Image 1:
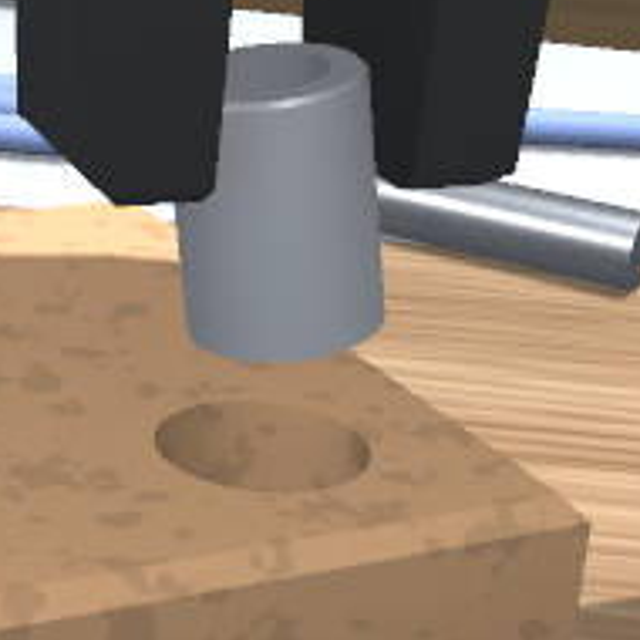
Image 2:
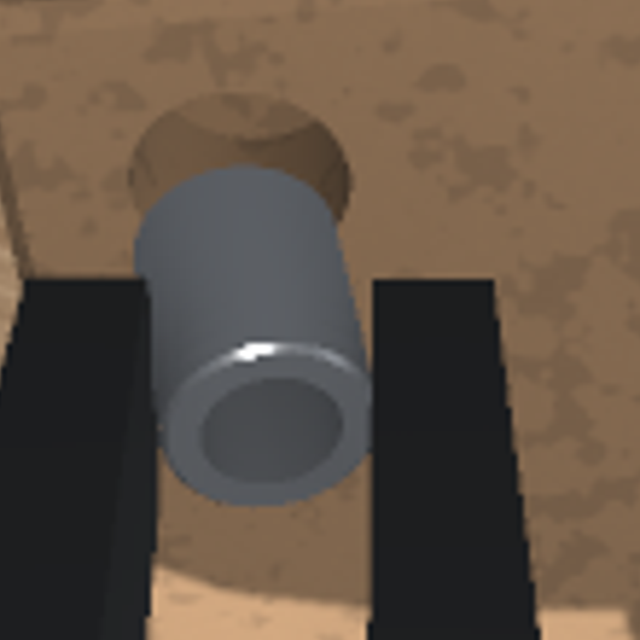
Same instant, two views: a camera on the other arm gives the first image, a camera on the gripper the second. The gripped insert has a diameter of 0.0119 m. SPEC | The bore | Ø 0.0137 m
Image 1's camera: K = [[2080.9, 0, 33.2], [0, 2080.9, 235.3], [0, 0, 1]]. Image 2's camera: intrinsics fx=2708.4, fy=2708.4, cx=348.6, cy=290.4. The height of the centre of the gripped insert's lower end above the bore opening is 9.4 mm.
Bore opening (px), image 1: (262, 444)
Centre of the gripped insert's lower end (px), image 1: (285, 319)
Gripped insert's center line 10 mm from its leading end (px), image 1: (271, 165)
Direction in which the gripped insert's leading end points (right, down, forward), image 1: [0.12, 0.92, 0.36]
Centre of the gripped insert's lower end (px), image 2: (235, 248)
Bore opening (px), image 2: (239, 183)
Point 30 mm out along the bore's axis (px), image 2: (213, 526)
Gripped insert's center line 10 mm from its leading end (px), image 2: (257, 361)
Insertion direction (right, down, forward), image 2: [0.01, -0.63, 0.77]
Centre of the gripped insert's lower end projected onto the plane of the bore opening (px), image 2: (242, 152)
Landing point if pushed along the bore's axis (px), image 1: (273, 460)
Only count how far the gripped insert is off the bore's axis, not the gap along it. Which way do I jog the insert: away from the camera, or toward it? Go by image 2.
away
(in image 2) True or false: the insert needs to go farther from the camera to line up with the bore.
True
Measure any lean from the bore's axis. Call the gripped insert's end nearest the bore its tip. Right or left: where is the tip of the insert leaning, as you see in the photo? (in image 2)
left
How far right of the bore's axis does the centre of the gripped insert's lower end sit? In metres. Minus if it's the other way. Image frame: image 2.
0.0000
